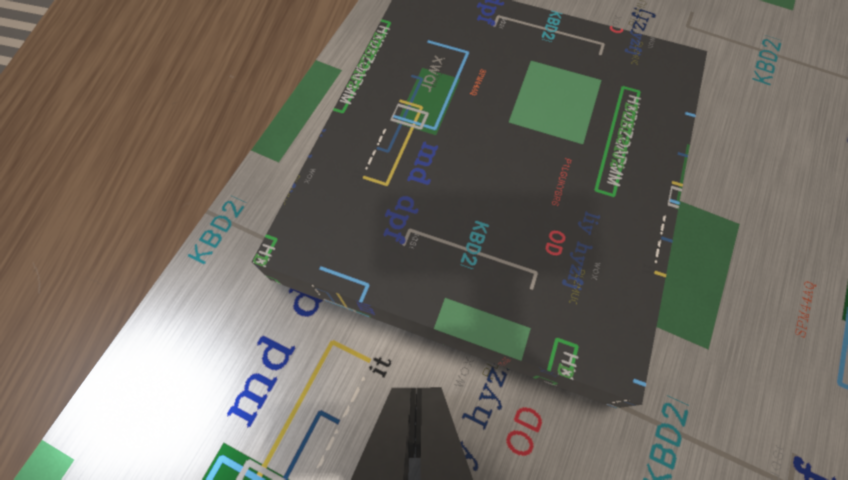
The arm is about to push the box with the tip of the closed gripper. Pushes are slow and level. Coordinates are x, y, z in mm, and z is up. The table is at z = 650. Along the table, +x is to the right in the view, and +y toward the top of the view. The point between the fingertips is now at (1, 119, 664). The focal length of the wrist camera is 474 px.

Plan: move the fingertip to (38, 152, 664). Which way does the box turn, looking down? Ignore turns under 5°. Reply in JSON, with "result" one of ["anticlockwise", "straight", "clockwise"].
{"result": "anticlockwise"}
